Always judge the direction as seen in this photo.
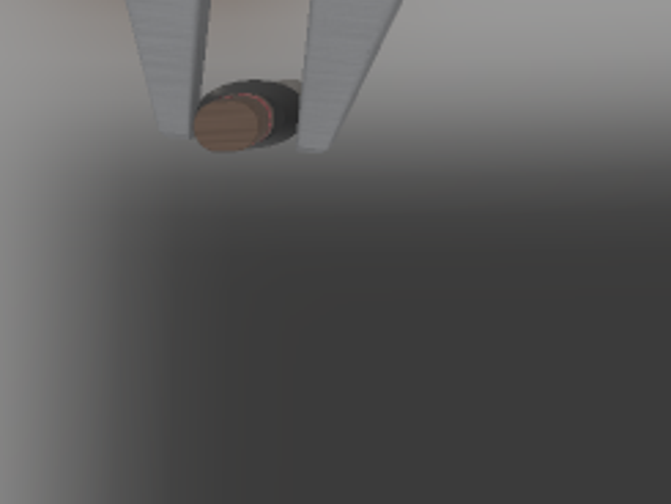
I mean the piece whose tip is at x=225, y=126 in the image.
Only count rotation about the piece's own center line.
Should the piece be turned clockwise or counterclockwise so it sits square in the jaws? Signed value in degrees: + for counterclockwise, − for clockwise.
-9
